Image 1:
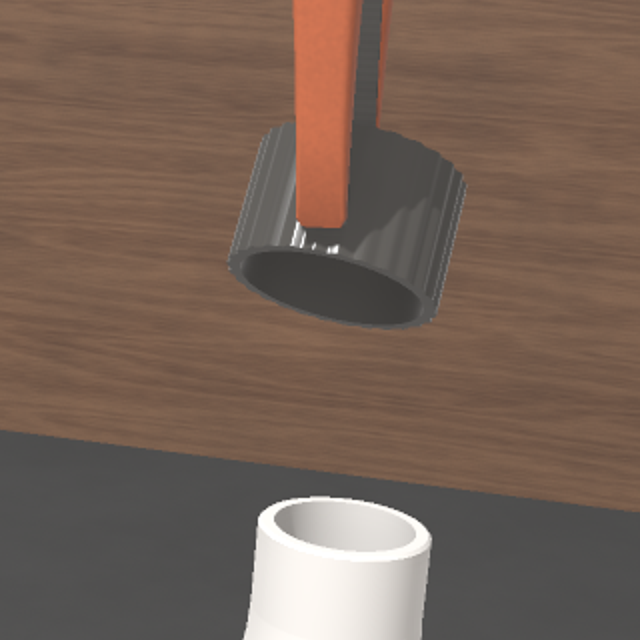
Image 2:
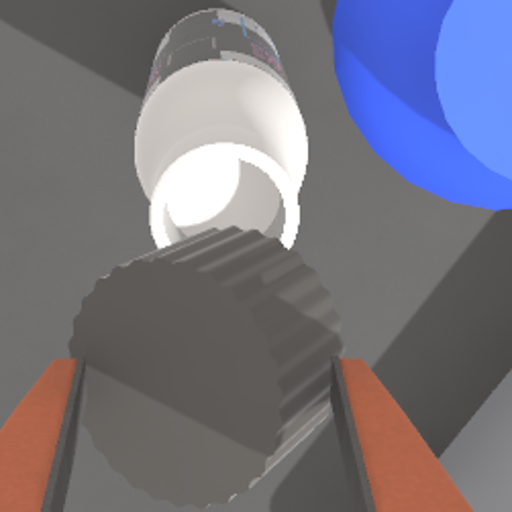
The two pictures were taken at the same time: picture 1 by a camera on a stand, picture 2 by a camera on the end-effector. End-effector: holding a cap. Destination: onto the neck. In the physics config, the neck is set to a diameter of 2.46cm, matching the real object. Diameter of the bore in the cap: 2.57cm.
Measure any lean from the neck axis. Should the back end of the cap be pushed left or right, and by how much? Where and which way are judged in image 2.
Right, 29°

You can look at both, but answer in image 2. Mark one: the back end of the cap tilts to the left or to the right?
left

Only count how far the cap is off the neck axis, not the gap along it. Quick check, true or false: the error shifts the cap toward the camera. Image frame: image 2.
False

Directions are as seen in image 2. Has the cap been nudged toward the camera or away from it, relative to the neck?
Away from it

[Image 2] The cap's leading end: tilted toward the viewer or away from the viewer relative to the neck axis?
Away

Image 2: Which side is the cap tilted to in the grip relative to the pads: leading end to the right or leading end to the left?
Right

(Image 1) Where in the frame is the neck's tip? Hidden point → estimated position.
(344, 525)

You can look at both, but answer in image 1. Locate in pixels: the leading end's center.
(330, 289)

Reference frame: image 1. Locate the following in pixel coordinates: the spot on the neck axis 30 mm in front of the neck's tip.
(365, 319)

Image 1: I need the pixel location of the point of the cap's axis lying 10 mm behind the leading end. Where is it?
(347, 223)

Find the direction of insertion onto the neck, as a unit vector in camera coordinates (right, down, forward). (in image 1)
[-0.07, 0.98, 0.20]

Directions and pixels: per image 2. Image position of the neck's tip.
(224, 216)

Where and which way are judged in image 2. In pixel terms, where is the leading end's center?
(241, 336)

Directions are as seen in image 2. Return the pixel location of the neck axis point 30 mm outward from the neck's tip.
(228, 288)

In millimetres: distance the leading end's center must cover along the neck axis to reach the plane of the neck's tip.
33.9 mm

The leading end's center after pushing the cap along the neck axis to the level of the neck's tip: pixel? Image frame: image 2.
(234, 245)

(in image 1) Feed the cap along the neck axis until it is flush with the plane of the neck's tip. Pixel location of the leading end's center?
(307, 523)
